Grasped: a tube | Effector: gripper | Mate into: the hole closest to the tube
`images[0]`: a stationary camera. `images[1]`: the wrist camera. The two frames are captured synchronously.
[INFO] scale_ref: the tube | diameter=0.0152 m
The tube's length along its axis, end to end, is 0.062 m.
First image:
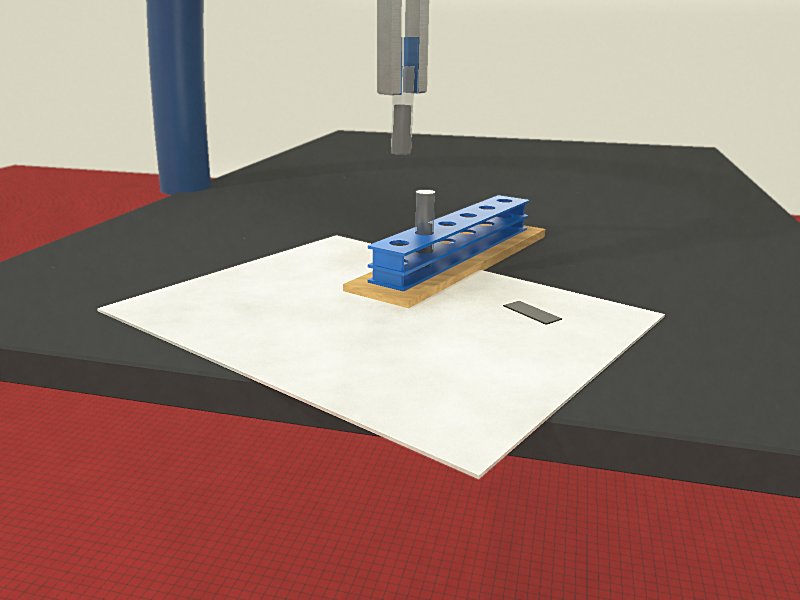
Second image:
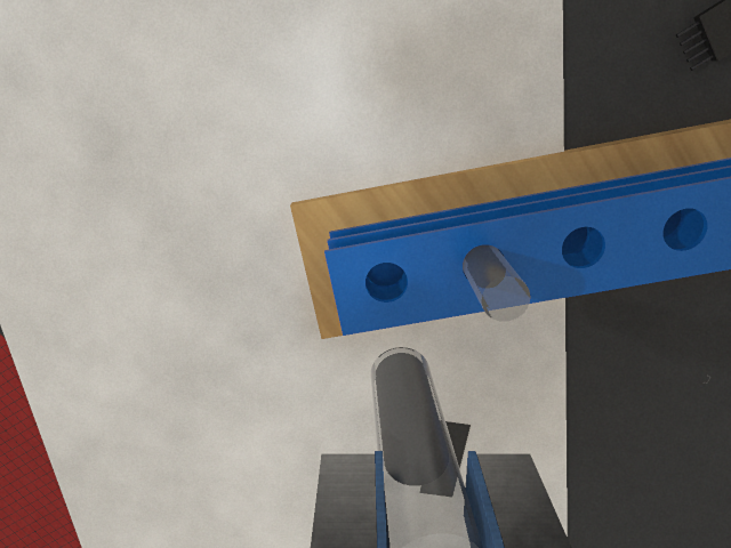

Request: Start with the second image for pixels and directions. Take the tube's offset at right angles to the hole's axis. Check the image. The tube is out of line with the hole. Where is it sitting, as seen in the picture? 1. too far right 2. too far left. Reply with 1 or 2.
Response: 1
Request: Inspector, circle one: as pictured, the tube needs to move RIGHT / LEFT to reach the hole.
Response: Left
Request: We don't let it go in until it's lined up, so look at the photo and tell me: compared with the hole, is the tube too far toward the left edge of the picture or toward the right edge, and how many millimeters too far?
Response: Toward the right edge, 1.0 mm
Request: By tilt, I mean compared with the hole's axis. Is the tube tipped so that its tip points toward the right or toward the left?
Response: Its tip points toward the left.
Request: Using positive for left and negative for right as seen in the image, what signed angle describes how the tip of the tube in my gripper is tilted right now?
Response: 2°
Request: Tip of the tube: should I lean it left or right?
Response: Right.
